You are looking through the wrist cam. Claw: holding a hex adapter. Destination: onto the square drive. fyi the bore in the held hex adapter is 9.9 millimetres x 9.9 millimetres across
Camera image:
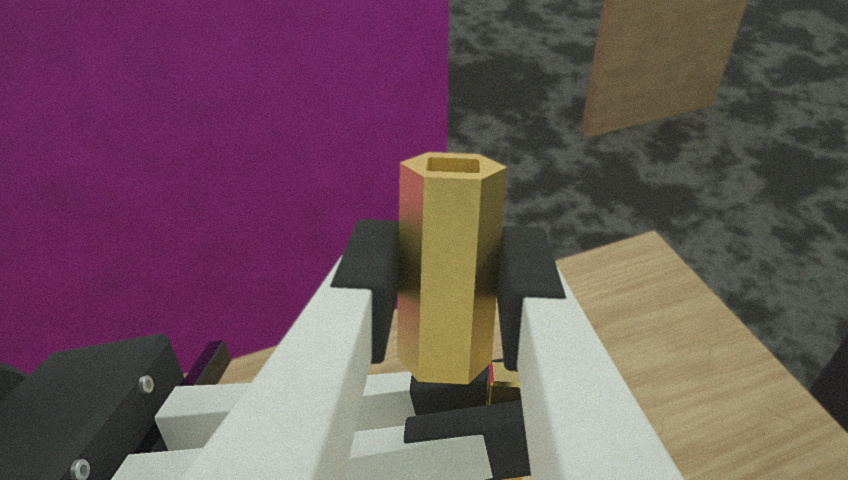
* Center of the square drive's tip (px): [510, 372]
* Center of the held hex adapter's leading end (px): [444, 360]
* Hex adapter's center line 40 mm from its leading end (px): [452, 179]
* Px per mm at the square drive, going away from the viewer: 2.4
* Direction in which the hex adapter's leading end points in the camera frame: [-0.03, 0.93, 0.37]
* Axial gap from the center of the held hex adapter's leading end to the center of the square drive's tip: 0.98 cm
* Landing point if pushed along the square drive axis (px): [442, 399]
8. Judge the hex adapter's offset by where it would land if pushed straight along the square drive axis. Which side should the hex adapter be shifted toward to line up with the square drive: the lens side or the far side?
the far side
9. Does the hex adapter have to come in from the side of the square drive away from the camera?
No
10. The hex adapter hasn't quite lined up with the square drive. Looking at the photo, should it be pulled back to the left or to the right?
It should be pulled back to the right.
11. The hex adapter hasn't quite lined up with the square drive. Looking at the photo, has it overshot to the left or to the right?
It has overshot to the left.
